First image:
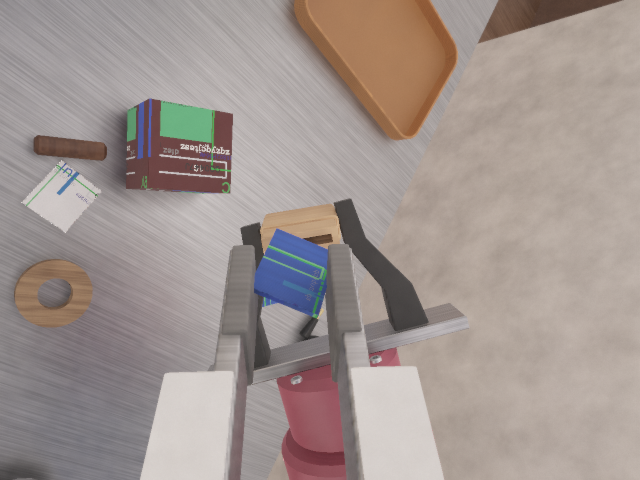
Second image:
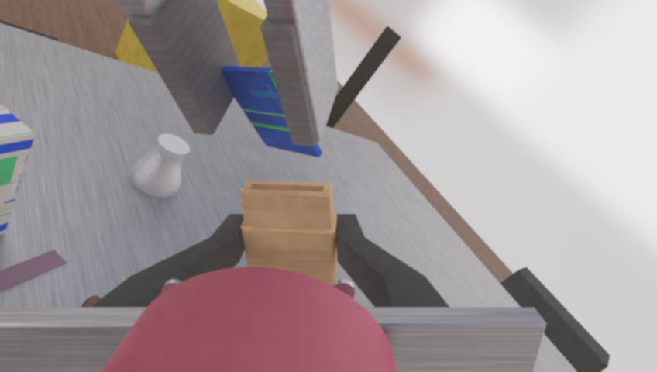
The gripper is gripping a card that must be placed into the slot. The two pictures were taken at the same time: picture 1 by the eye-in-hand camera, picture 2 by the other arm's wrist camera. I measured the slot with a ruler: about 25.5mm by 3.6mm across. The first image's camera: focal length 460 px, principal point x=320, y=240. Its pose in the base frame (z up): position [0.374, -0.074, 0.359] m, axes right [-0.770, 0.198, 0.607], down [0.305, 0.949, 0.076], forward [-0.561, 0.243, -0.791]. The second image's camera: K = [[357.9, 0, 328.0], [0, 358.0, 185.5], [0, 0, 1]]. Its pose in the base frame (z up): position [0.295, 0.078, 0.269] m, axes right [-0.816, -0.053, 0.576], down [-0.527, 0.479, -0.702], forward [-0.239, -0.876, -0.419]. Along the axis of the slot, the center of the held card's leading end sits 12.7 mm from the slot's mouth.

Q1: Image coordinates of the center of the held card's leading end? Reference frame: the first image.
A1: x=305, y=242
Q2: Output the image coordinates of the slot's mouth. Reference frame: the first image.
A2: x=301, y=243
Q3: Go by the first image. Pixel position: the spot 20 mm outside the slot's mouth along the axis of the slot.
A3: x=301, y=258
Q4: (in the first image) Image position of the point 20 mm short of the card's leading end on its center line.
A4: x=292, y=277
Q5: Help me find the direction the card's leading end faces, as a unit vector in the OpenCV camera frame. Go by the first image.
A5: [0.20, -0.60, 0.77]
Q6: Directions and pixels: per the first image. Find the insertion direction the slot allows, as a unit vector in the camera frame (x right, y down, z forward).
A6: [-0.04, -0.26, 0.96]
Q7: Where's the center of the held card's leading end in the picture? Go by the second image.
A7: x=293, y=149
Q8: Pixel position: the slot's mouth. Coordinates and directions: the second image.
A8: x=286, y=187
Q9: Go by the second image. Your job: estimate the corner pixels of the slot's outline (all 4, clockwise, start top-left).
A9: x=252, y=183, x=324, y=186, x=322, y=191, x=249, y=188
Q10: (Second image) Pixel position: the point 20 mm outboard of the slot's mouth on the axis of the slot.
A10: x=282, y=133
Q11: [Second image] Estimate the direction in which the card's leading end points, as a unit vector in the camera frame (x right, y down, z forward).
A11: [0.34, 0.62, 0.71]
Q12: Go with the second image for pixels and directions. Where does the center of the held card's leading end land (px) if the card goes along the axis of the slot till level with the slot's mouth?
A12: x=295, y=182
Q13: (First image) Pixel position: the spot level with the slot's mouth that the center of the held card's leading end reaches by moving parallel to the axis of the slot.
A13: x=305, y=233
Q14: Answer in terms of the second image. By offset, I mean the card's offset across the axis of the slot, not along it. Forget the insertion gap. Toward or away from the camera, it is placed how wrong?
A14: Too far away from the camera
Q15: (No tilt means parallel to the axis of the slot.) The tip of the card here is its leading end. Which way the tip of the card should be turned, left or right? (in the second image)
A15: It should be turned to the left.
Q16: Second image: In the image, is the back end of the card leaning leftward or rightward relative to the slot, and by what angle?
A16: Leftward, 21°
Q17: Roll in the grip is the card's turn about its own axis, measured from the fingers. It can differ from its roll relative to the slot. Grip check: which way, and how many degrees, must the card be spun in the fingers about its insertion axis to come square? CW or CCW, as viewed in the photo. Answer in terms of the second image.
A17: CCW 18°
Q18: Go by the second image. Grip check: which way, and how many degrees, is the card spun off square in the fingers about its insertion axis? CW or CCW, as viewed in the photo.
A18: CW 18°
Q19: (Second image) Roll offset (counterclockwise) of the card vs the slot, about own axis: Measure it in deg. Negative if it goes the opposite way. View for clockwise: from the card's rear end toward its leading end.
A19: -31
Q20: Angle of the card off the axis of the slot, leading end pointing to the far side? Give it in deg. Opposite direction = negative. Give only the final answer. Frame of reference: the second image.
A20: 16
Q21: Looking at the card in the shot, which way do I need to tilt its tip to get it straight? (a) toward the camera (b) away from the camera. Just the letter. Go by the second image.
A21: a
